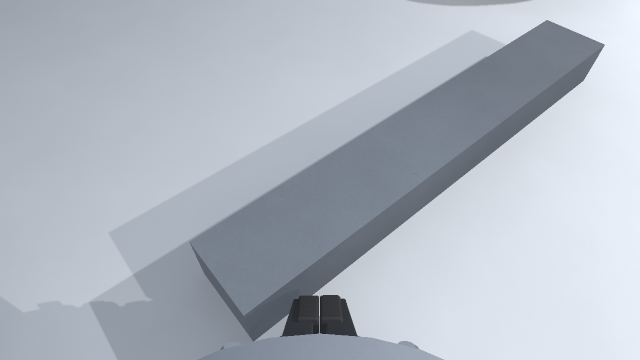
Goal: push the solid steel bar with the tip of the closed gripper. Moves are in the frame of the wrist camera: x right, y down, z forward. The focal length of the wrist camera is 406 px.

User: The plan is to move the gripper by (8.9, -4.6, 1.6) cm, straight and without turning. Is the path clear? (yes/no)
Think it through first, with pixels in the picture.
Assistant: Path of the gripper's tip: (319, 321) to (557, 184)
Height above the table: 1.3 cm to 3.1 cm
Nothing is in the way.
Answer: yes
